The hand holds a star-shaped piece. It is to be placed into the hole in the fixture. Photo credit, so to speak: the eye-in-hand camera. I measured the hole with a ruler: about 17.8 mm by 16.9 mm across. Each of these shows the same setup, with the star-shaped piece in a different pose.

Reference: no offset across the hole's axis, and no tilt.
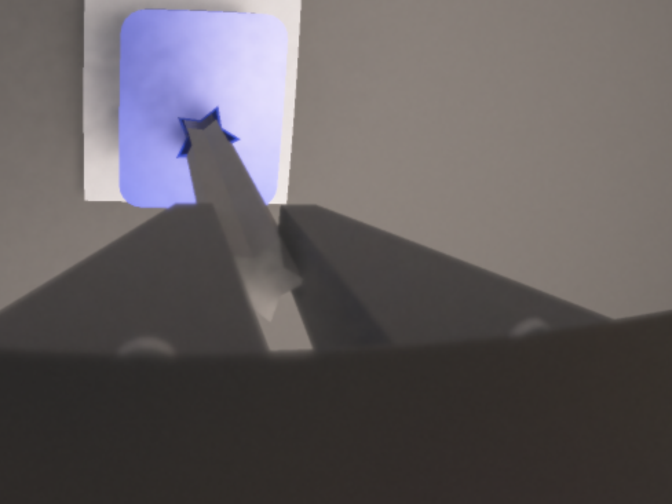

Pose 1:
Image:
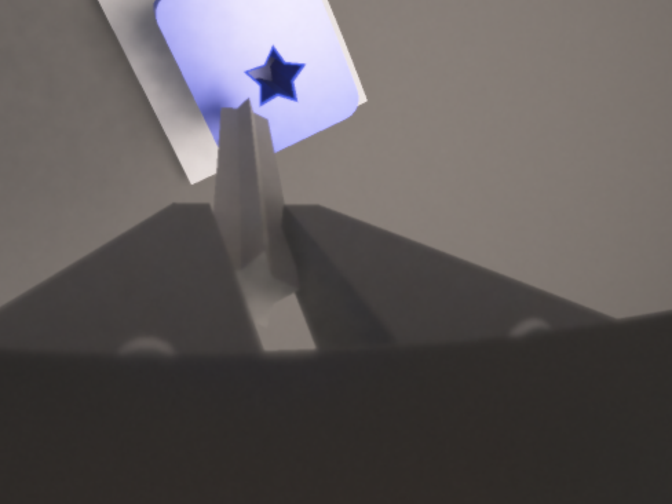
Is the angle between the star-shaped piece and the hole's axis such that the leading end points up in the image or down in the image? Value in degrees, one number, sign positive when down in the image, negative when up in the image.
-3
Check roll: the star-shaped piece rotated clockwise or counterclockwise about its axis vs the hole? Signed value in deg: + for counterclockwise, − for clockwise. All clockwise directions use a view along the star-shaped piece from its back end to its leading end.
-20
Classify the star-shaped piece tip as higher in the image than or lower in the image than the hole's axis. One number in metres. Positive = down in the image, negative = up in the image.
0.0101
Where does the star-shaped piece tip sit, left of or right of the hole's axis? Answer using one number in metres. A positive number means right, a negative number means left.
-0.0131
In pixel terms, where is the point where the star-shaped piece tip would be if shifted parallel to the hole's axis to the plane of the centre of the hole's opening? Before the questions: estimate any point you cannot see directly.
(234, 109)

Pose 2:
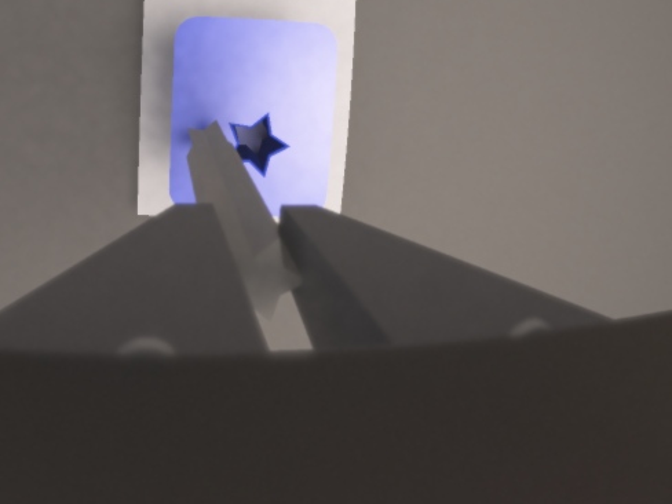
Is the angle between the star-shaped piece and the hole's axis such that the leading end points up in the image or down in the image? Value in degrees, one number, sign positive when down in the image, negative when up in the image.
-5
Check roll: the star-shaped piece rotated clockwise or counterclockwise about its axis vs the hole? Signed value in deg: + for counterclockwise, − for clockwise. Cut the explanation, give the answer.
0
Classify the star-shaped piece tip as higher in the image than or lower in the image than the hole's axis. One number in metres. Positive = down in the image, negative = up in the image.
-0.0015
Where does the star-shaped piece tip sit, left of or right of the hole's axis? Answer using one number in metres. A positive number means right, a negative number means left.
-0.0147
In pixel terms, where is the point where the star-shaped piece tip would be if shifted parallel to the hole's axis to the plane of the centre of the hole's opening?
(208, 139)

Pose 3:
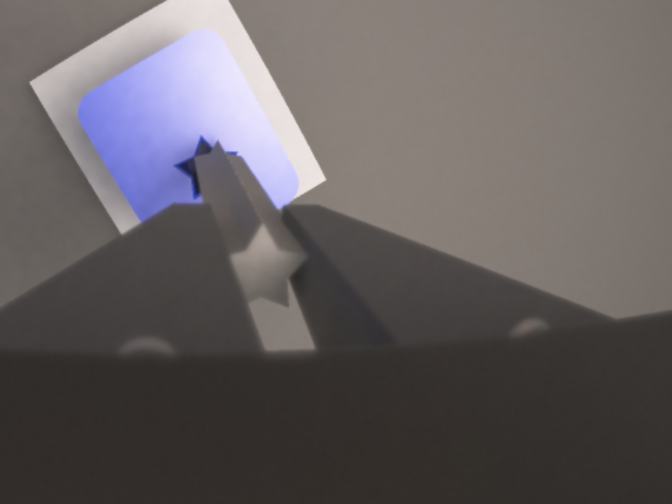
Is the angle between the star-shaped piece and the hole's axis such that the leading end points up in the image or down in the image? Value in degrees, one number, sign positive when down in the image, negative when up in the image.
-1
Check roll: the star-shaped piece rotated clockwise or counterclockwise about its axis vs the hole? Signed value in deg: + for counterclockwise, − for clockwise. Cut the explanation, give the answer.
-11
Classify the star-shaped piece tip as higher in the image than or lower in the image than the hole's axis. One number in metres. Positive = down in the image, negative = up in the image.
-0.0023
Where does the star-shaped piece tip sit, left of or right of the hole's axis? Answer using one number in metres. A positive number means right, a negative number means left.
0.0024
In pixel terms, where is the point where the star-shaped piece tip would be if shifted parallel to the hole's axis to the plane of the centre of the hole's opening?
(216, 161)
